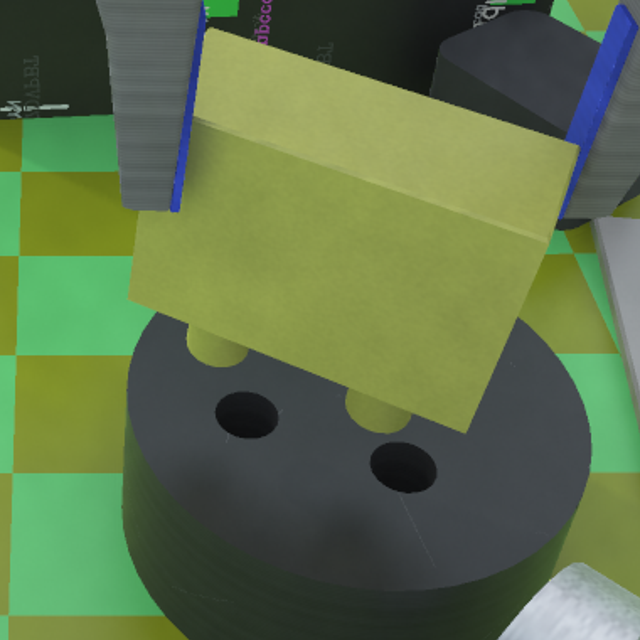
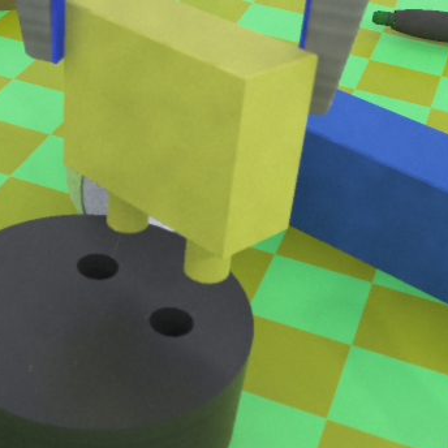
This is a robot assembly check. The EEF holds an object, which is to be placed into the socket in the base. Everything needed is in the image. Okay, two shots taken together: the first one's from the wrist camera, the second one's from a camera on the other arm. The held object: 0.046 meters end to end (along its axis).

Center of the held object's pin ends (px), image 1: (295, 376)
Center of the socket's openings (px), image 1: (323, 440)
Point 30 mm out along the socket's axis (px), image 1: (351, 291)
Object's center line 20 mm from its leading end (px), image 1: (322, 279)
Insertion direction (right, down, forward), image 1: [0.02, 0.77, 0.64]
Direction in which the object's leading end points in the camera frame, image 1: [-0.03, 0.72, 0.70]
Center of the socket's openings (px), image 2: (133, 293)
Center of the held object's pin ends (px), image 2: (165, 247)
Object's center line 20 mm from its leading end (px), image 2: (173, 160)
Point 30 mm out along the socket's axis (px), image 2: (145, 176)
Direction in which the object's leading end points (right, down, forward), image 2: [-0.05, 0.81, 0.58]
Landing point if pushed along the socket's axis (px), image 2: (159, 299)
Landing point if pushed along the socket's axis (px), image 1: (284, 443)
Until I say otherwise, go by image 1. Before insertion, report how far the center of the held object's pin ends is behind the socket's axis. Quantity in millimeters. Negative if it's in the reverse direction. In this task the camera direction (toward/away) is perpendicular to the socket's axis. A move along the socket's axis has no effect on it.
-2.1
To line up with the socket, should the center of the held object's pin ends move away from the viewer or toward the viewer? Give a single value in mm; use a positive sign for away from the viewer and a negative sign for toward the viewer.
2.1
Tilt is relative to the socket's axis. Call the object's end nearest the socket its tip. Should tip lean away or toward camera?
toward
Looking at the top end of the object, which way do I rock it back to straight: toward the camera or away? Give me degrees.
Away from the camera, 4°
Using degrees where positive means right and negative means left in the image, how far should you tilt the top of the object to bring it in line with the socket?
-4°
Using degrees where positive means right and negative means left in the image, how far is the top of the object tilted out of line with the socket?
4°
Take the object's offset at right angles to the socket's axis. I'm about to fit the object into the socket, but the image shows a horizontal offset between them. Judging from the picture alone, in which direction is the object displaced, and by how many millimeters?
Left, 5.4 mm.
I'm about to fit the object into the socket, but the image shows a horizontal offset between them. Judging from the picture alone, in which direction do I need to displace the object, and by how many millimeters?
Right, 5.4 mm.
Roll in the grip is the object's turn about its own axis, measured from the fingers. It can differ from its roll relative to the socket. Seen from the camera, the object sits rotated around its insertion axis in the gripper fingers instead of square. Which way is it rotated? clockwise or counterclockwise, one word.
clockwise
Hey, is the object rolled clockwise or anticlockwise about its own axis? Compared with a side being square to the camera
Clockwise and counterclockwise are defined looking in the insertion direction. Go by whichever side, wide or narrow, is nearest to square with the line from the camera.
Clockwise
